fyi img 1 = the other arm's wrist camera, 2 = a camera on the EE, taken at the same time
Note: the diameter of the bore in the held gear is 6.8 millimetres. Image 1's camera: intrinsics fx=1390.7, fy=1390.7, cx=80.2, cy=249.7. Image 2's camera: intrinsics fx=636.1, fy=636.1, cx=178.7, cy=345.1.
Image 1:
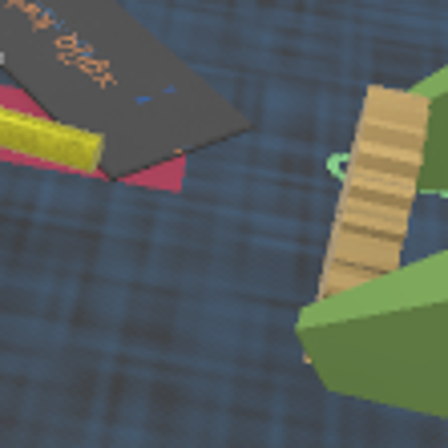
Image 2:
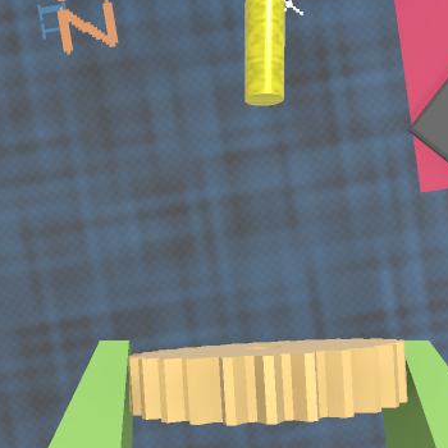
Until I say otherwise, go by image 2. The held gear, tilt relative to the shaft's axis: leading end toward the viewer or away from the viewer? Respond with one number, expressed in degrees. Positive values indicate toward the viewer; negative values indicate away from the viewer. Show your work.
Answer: Leading end at (261,347)
10 mm back along its center line: (265,406)
If it were straight, that would be at (261,406)
The difference has a component of 0.2 px toward the viewer
At about 0.93 px/mm, that's 0.2 / 0.93 = 0.2 mm
Its tail end leans asin(0.2 / 10) = 1° that way, so its leading end points away from the viewer
Final answer: -1
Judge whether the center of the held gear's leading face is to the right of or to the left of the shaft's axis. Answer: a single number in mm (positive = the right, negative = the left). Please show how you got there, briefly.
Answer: Leading end at (261,347), shaft at (264,99)
Gap along the axis ≈ 41.0 mm
Pushed straight on, it lands at (263,99)
Its miss has a component of 0.5 px to the left
Scale that way ≈ 6.12 px/mm
Offset = 0.5 / 6.12 = 0.1 mm
Final answer: -0.1
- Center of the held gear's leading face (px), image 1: (336,224)
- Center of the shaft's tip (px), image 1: (97,154)
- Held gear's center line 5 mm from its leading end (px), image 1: (367,231)
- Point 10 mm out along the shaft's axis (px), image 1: (154,171)
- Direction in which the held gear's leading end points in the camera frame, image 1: [-0.96, -0.23, 0.14]
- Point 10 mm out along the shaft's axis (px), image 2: (263,161)
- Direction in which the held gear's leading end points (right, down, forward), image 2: [-0.06, -1.00, -0.04]
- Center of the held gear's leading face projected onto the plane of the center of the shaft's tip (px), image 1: (97,155)
